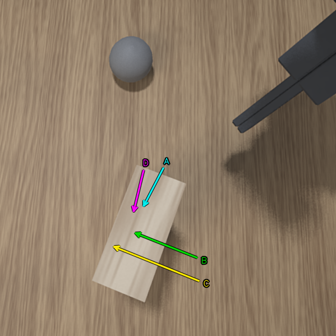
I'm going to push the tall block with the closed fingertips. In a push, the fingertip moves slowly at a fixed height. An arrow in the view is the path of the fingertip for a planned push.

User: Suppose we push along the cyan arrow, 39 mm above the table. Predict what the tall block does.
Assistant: It slides along with almost no turn.
